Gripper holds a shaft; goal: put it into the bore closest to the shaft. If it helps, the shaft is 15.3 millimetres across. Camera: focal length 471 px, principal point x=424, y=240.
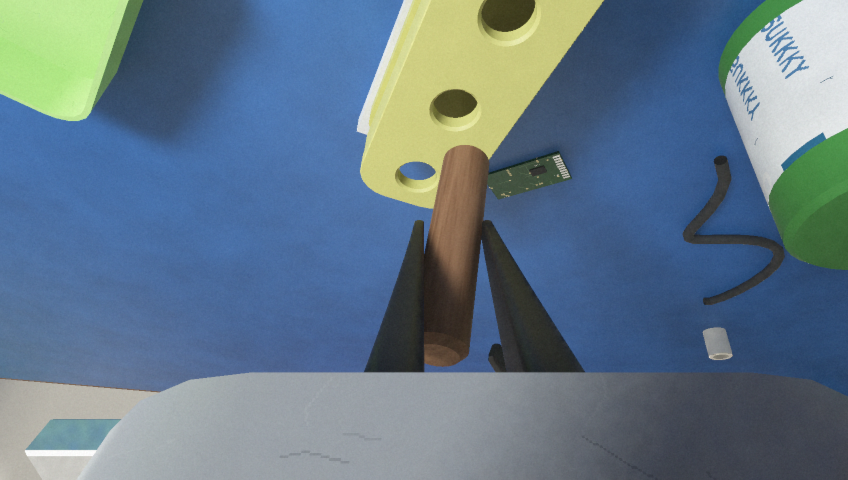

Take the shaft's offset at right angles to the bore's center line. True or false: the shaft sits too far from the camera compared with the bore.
True

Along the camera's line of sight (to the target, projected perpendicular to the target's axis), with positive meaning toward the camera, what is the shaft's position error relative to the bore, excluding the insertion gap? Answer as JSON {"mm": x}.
{"mm": -1.6}

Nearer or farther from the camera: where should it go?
nearer

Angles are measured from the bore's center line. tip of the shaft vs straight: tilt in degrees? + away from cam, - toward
+4°

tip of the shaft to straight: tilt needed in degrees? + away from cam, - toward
-4°

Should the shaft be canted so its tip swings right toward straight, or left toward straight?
Left

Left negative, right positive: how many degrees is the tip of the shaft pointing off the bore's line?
6°

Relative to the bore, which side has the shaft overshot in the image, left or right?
Right

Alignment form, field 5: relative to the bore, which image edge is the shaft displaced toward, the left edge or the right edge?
Right edge

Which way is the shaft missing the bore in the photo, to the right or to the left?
It's missing it to the right.
